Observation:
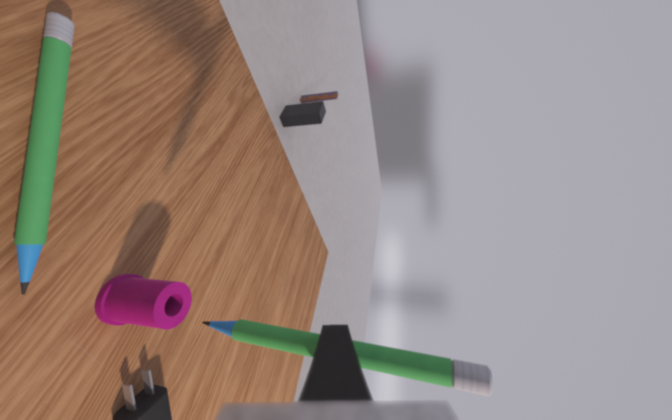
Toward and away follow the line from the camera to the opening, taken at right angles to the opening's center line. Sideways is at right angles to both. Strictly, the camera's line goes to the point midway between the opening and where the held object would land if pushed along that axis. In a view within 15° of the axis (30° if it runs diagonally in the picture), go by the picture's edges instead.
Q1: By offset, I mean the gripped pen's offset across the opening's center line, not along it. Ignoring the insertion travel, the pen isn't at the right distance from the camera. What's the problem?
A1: It's too close to the camera.
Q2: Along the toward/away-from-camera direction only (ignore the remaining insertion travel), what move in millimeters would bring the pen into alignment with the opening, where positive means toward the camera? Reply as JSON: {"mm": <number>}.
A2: {"mm": -4.8}
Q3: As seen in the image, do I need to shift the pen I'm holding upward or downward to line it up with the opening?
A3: upward
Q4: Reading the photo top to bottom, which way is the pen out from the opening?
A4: Toward the bottom
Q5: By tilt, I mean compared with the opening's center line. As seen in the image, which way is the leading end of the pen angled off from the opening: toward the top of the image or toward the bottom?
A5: top
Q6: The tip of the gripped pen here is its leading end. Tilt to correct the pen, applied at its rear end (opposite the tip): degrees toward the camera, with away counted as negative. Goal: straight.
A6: -1.8°
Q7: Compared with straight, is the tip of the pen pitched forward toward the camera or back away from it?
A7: The tip is pitched back away from the camera.
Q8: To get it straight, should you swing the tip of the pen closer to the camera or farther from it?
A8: closer
